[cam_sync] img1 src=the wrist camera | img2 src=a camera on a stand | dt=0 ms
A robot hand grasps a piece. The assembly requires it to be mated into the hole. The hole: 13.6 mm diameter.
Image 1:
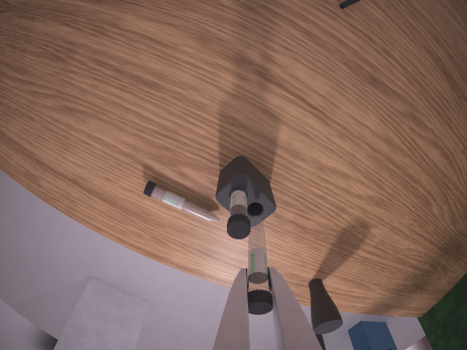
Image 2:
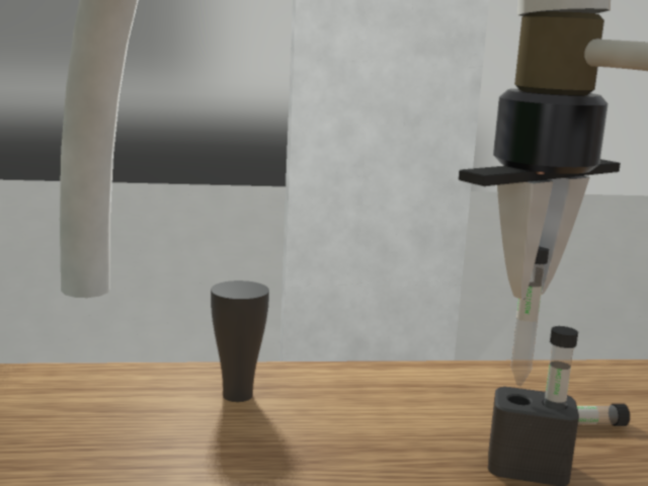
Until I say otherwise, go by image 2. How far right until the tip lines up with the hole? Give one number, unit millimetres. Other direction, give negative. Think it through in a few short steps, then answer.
Tip at [519, 385], hole at [519, 399]
Gap along the axis ≈ 8.8 mm
Pushed straight in, it lands at [517, 398]
Its miss has a component of 1.9 px left
Scale that way ≈ 1.71 px/mm
Offset = 1.9 / 1.71 = 1.1 mm
So: 1.1

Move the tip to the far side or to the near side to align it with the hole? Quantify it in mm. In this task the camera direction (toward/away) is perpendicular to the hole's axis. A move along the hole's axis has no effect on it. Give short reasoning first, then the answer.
Image 2: tip at [519, 385], hole at [519, 399]
Image 1: tip at [255, 217], hole at [255, 209]
Let g be the gap along the axis, d the offset away from image 2's camera, and s the offset to the right in image 2
s ≈ -1.1 mm
In image 2 it looks 8.4 mm out along the axis: 0.91 g + 0.41 d = 8.4
In image 1 it looks -0.2 mm across the axis (right is positive): -0.86 d - 0.52 s = -0.2
Solving: g = 8.8 mm, d = 0.9 mm
So: Near side, 0.9 mm

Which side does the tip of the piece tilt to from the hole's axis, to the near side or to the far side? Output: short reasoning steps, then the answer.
If it were straight, the piece would be seen about 67° from end-on
It's seen about 70° from end-on
Its tail end leans 70 - 67 = 3° to the far side, so its tip points to the near side
So: Near side

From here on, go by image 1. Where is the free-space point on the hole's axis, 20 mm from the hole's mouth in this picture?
[256, 223]

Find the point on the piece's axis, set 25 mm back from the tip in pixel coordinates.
[256, 237]

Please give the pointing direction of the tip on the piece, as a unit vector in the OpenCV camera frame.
[0.05, -0.45, 0.89]

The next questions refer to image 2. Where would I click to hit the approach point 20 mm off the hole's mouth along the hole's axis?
[523, 368]

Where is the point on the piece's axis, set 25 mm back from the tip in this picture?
[523, 345]

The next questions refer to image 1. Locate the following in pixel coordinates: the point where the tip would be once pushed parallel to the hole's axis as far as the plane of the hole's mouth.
[255, 211]
